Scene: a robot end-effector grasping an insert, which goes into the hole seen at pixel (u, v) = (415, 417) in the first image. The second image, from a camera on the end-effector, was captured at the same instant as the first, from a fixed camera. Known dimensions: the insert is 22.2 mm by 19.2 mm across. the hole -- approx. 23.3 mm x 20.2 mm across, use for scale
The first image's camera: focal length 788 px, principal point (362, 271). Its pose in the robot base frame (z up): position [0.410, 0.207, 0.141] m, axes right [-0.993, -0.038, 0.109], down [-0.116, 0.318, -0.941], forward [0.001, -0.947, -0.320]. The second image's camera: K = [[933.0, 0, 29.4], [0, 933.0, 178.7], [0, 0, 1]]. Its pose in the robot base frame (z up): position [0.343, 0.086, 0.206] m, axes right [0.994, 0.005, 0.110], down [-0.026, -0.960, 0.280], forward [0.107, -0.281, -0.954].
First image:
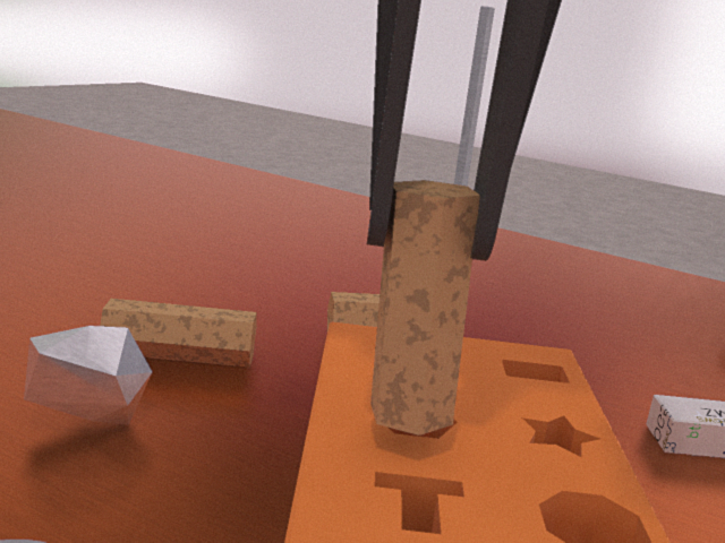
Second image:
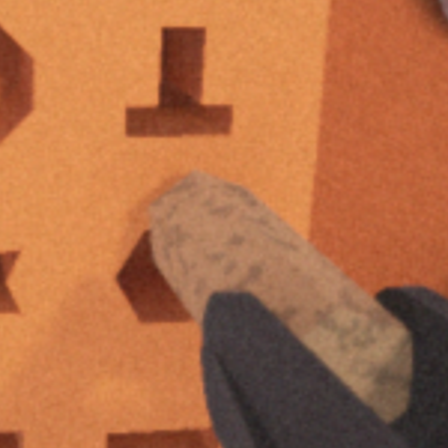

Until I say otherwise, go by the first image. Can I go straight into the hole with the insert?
Not yet. Swing the insert's back end 2 degrees right, pivoting on its tip. Roll it 21 degrees counterclockwise, as seen from its back end. Shift the insert 1 mm right and 14 mm away from the camera. Then slide it straight in.
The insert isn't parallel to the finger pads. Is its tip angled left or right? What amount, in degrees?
Right, 3 degrees
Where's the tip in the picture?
(410, 413)
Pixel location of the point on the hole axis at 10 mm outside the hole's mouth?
(420, 384)
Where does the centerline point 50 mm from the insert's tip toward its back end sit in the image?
(430, 222)
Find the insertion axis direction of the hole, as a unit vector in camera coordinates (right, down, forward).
[-0.11, 0.94, 0.32]
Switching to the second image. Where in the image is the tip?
(199, 224)
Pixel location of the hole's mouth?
(171, 276)
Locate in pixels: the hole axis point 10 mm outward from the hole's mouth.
(184, 296)
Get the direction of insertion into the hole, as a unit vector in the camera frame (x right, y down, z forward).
[-0.11, -0.28, 0.95]
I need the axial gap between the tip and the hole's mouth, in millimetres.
8 mm
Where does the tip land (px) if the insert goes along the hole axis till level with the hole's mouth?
(187, 210)
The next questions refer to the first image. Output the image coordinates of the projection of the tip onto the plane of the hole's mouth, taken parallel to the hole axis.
(406, 442)
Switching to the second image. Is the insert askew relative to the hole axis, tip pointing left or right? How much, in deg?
Left, 2 degrees
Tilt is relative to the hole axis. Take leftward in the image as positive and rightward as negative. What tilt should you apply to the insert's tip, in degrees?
-2°
